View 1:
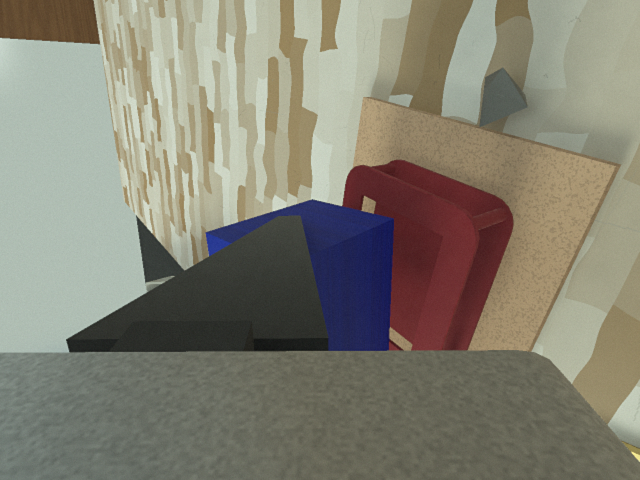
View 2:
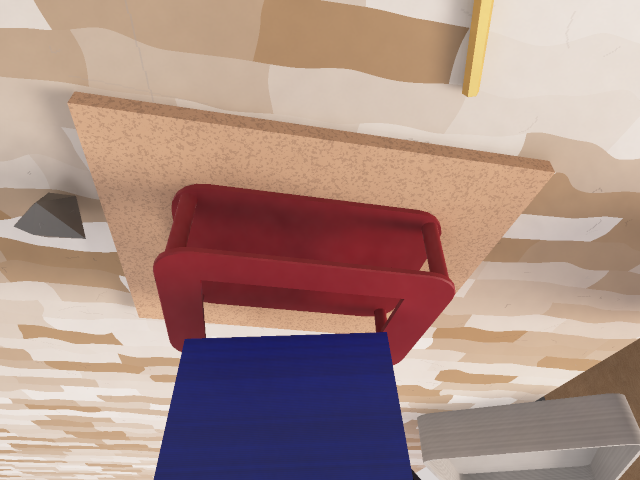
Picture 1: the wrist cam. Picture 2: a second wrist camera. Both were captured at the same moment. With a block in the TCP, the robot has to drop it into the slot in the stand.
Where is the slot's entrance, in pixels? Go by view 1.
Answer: [385, 276]

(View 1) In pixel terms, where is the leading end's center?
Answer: [350, 273]

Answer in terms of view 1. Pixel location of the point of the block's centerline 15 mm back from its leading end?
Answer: [326, 286]

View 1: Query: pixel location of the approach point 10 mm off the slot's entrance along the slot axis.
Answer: [368, 282]

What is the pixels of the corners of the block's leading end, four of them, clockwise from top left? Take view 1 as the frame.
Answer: [312, 199], [394, 218], [389, 350], [317, 314]

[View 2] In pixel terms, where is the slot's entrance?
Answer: [295, 324]

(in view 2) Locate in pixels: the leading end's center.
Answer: [290, 371]

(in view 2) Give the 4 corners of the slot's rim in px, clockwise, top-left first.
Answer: [199, 280], [404, 299], [366, 356], [205, 345]

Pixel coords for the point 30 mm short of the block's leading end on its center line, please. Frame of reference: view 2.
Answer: [288, 473]

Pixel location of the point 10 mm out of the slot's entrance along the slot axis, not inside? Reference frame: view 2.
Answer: [294, 353]

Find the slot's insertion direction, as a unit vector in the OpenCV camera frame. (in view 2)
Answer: [0.00, -0.78, 0.62]

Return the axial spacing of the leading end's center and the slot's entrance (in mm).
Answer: 12.4 mm

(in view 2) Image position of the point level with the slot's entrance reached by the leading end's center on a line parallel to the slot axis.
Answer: [291, 336]

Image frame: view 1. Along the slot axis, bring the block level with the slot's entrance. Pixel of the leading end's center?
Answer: [370, 265]

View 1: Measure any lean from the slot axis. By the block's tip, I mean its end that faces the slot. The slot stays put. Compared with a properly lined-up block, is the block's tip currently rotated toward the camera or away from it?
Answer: The tip is rotated 5° away from the camera.

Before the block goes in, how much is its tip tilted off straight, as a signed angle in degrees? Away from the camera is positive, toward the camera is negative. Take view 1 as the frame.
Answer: +5°

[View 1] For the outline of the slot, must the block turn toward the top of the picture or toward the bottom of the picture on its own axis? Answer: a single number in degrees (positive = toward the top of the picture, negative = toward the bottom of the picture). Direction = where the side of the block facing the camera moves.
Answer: -10

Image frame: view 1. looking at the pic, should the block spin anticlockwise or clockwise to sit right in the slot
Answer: clockwise

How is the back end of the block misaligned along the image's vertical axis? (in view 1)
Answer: Tilted down

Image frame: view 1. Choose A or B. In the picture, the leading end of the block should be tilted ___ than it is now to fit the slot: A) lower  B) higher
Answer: A

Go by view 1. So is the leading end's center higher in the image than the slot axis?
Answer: Yes

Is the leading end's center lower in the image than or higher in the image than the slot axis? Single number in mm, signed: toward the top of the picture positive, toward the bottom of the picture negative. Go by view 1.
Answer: 6.3

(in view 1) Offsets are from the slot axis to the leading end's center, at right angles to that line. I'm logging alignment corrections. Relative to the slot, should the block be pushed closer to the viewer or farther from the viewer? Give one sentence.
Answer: It should be pushed closer to the viewer.

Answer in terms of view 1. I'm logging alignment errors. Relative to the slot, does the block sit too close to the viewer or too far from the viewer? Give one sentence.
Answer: It sits too far from the viewer.

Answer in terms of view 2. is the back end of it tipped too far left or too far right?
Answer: right

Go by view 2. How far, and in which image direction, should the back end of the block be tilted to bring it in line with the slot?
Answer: 2° to the left

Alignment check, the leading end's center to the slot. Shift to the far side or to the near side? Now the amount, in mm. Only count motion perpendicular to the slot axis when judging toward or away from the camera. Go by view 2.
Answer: Near side, 8.7 mm
